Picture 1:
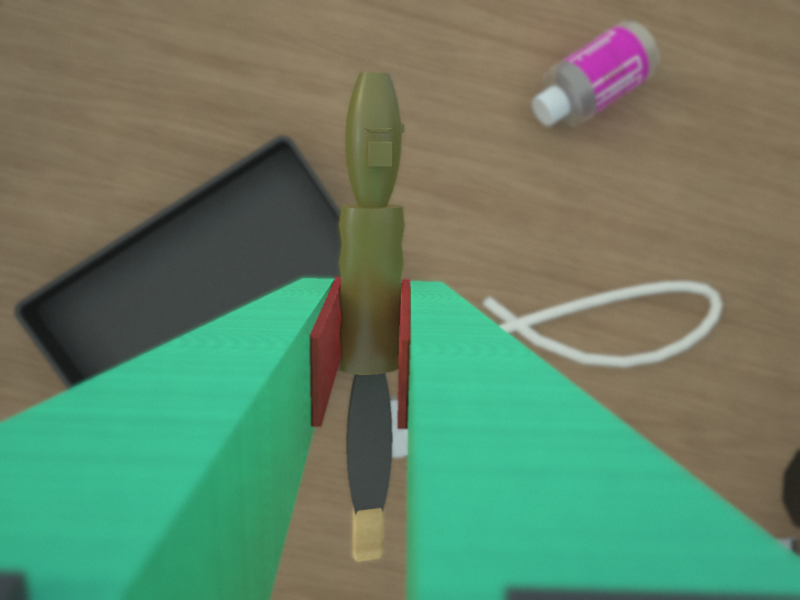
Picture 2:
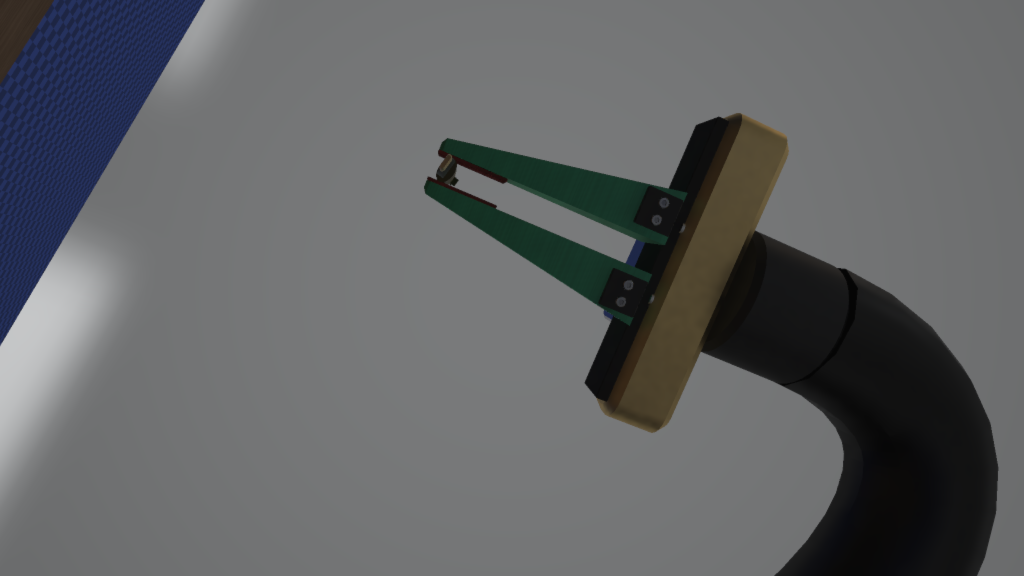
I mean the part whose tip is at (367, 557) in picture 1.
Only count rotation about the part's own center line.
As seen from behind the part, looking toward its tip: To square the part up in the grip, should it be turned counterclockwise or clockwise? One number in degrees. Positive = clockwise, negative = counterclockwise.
15
